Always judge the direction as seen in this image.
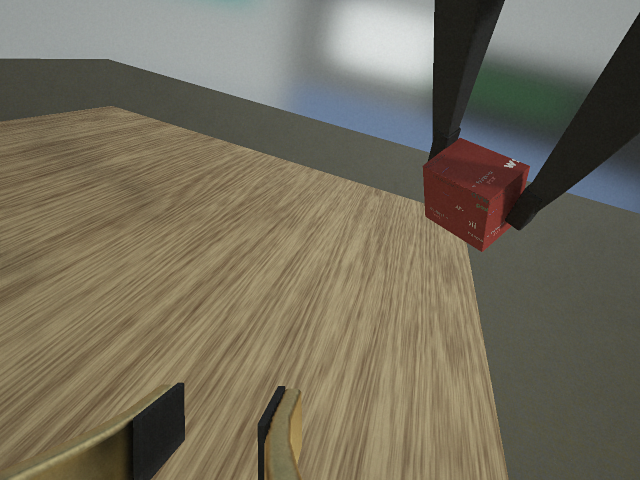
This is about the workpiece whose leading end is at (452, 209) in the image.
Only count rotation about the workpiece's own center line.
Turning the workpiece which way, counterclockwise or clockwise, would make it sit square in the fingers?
clockwise
